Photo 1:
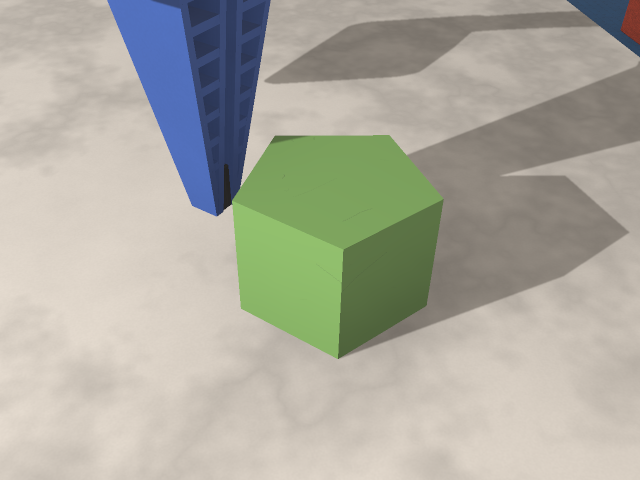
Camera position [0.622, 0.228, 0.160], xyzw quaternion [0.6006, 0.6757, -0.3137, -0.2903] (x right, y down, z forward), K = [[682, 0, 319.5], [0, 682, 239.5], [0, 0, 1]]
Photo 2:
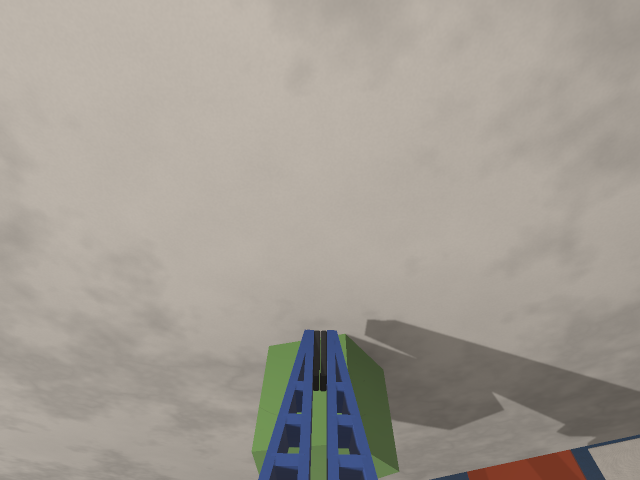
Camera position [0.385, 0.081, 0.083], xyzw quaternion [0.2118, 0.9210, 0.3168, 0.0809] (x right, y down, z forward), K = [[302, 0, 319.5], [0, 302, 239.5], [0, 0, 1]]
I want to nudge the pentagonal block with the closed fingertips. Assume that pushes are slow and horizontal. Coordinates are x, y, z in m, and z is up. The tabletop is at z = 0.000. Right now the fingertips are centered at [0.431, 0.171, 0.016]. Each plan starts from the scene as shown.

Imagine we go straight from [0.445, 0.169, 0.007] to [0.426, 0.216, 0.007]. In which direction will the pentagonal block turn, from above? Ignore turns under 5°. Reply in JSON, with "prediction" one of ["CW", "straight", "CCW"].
{"prediction": "CW"}

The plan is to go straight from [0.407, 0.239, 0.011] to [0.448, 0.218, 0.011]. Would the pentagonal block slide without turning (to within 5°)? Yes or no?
Yes

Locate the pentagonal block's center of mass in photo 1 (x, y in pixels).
[334, 236]

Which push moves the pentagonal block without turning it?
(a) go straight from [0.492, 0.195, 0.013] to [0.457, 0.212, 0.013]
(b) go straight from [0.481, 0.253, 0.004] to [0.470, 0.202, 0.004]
(a)

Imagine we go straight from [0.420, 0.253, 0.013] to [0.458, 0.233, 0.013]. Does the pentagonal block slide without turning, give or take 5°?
No

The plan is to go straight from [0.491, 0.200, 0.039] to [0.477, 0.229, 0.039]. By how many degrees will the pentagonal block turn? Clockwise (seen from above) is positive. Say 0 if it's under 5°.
-26

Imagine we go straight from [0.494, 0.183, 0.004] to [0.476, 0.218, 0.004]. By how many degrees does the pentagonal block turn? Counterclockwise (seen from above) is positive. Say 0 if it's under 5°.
15

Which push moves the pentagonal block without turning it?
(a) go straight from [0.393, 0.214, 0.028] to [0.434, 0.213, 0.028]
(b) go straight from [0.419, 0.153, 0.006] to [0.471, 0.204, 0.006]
(a)

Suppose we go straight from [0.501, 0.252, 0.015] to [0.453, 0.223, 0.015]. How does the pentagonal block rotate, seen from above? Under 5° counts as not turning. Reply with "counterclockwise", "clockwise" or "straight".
counterclockwise

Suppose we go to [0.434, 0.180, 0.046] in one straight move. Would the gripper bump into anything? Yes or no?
No

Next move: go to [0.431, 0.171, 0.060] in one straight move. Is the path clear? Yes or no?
Yes

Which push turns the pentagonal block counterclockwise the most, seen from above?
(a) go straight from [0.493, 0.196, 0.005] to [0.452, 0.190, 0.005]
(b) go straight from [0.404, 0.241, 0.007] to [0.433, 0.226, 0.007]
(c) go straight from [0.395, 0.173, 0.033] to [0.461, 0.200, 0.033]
(c)

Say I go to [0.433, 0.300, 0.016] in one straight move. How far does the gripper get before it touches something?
About 0.012 m

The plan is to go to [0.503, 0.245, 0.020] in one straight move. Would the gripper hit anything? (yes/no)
yes
